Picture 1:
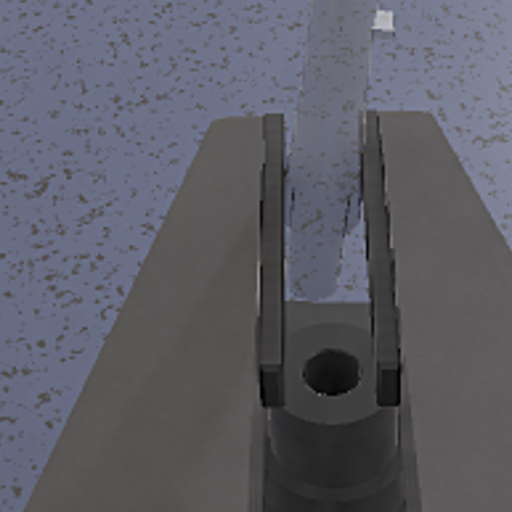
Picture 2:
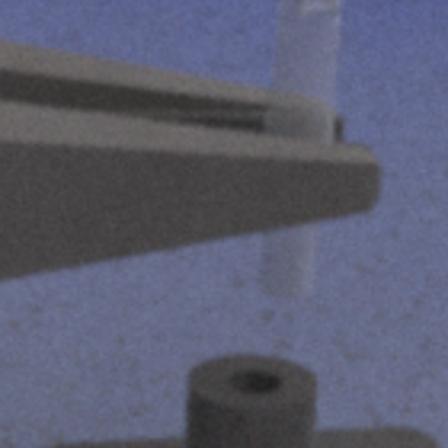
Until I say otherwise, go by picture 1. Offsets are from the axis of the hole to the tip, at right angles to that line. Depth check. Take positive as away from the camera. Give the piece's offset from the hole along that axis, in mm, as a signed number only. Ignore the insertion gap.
+4.2

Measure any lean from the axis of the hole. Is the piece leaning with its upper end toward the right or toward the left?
Its upper end is leaning toward the right.

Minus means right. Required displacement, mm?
-2.1 mm

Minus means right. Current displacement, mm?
2.1 mm
